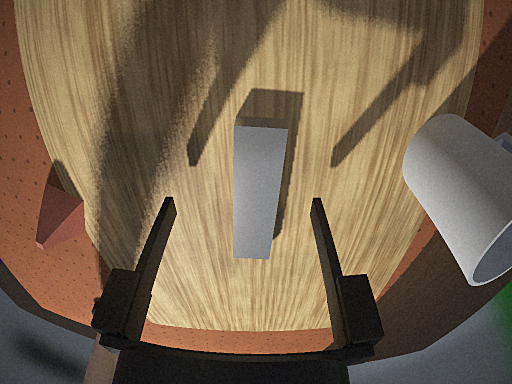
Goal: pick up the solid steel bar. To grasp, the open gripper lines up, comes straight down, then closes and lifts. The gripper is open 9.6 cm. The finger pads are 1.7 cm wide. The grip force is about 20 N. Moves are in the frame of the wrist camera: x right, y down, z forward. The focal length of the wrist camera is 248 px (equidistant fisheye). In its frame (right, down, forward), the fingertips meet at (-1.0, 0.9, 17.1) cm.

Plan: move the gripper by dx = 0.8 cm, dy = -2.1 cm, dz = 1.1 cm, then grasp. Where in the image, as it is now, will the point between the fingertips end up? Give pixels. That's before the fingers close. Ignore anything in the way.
(254, 176)

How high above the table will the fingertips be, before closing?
0.2 cm

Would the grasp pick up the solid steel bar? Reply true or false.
true
